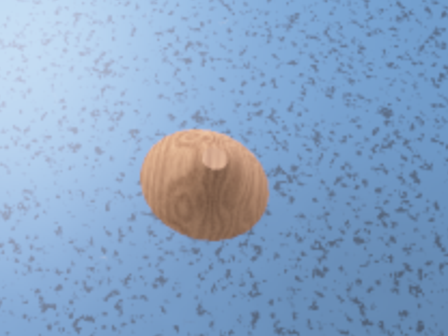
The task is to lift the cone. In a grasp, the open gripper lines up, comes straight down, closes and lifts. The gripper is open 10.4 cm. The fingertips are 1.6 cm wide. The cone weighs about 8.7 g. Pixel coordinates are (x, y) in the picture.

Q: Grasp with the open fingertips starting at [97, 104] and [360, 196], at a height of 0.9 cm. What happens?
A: It slips out of the fingers as they lift.
